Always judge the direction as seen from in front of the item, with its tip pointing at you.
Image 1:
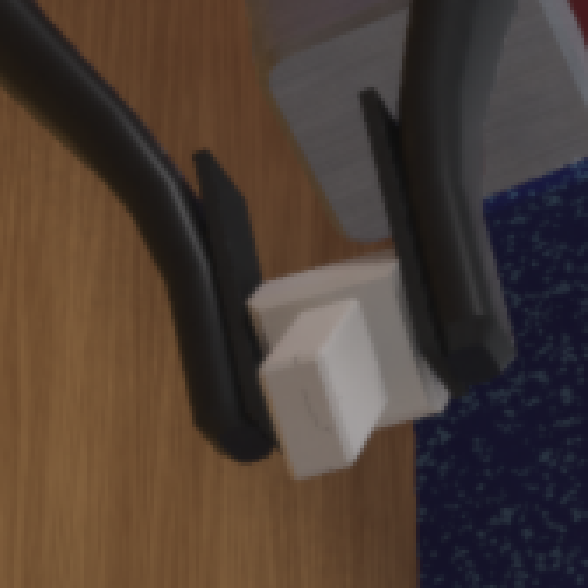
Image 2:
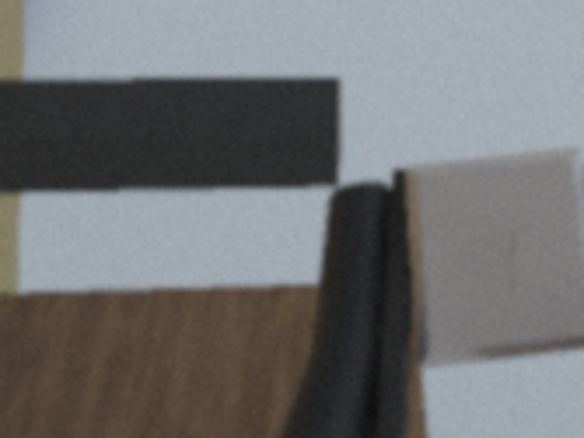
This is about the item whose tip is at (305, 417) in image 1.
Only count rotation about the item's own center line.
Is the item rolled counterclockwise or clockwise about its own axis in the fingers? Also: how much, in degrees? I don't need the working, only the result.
Clockwise, 4°

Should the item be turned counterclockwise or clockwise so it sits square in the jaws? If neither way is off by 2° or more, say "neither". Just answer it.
Counterclockwise
